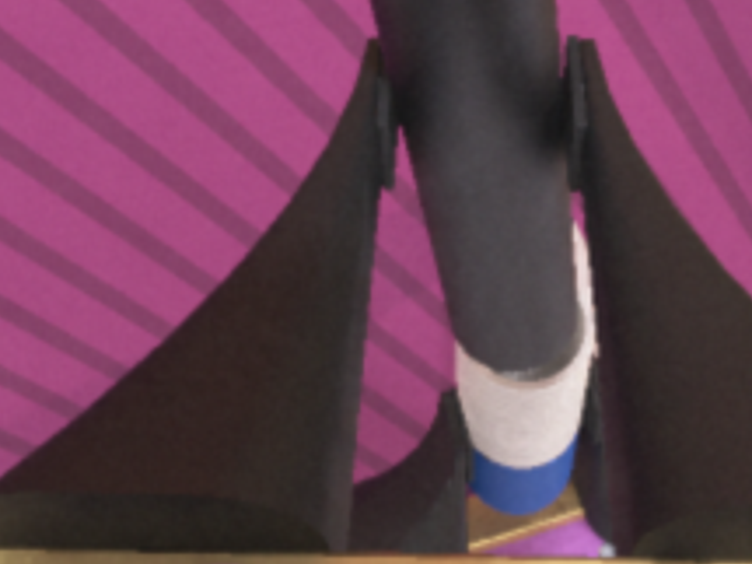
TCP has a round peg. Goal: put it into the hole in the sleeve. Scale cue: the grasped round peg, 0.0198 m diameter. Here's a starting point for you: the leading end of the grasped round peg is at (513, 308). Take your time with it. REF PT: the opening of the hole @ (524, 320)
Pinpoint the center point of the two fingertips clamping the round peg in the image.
(481, 68)

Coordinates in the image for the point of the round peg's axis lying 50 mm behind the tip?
(478, 90)

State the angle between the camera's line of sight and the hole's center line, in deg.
27°

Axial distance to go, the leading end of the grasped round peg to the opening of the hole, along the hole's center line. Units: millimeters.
22.5 mm

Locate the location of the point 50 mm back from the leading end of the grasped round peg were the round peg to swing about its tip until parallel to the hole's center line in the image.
(524, 93)

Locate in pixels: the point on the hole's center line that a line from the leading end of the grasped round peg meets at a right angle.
(528, 251)

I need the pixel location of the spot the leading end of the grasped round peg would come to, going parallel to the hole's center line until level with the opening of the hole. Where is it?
(510, 375)

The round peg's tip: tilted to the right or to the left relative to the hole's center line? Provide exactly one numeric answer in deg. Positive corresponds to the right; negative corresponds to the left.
6

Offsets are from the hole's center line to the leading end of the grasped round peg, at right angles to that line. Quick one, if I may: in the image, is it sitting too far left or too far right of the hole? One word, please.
left

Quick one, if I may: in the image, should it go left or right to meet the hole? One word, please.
right

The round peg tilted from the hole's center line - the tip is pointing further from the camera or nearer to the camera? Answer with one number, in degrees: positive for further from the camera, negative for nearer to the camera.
0

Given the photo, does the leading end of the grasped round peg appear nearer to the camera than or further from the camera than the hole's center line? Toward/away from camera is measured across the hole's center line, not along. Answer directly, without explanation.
nearer

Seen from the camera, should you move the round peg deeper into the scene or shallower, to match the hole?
Deeper
